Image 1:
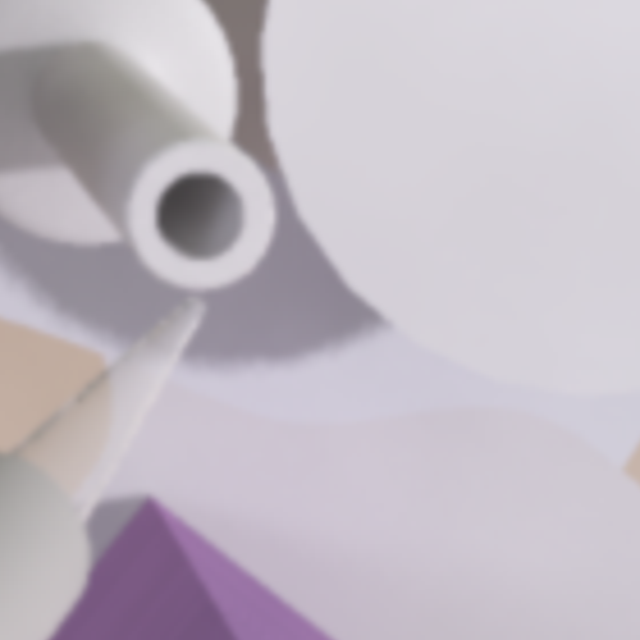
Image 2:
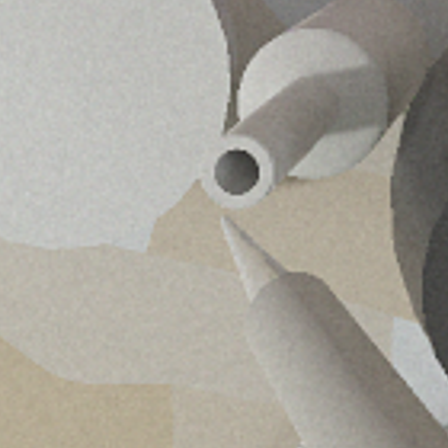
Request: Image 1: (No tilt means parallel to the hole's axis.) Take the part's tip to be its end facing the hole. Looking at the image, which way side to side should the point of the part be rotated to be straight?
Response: Left
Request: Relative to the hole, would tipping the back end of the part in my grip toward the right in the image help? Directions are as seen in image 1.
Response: Yes
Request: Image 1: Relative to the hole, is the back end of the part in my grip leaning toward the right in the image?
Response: No
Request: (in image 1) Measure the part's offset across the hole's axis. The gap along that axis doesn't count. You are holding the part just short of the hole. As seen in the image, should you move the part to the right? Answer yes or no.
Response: Yes
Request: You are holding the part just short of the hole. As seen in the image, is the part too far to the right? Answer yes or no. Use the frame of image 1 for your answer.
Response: No
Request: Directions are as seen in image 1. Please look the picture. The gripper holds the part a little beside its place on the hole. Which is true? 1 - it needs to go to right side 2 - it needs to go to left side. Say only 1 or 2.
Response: 1
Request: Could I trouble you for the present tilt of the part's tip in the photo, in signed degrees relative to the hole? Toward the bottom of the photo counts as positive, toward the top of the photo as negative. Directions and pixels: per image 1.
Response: -2.5°
